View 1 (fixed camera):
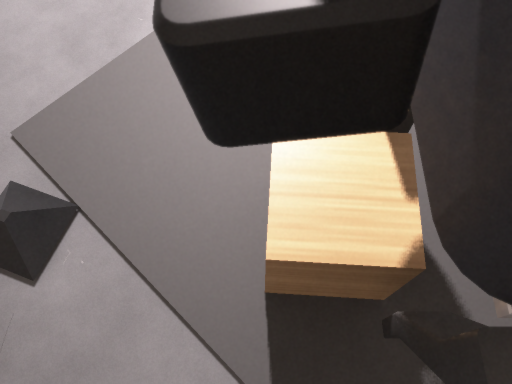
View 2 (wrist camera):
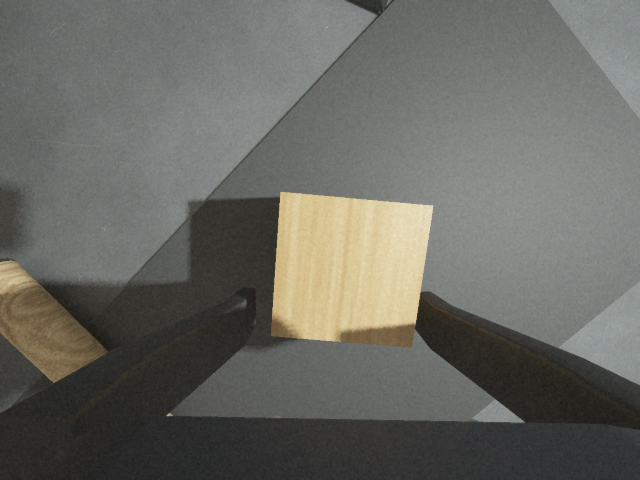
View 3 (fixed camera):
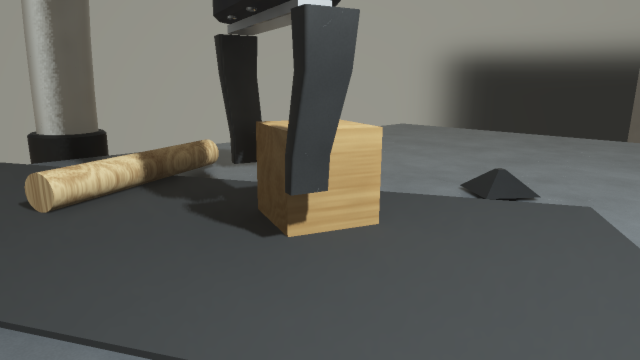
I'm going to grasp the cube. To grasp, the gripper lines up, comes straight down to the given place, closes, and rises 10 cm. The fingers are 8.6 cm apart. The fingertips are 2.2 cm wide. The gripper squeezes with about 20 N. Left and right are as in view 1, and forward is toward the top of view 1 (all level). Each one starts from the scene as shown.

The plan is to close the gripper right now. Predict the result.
It's held firmly, and lifts cleanly.

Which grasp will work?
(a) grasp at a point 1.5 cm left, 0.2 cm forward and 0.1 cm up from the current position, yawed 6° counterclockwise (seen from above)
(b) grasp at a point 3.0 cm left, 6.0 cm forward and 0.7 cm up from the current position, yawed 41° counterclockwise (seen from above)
(a)

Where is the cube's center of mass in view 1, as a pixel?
(332, 219)

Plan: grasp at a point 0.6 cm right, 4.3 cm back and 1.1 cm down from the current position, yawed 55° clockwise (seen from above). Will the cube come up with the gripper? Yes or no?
No

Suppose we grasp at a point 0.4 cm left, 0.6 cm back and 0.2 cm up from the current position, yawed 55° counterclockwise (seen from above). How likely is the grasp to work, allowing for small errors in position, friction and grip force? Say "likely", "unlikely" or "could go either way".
unlikely

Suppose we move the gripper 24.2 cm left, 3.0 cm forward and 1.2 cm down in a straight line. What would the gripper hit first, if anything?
Nothing
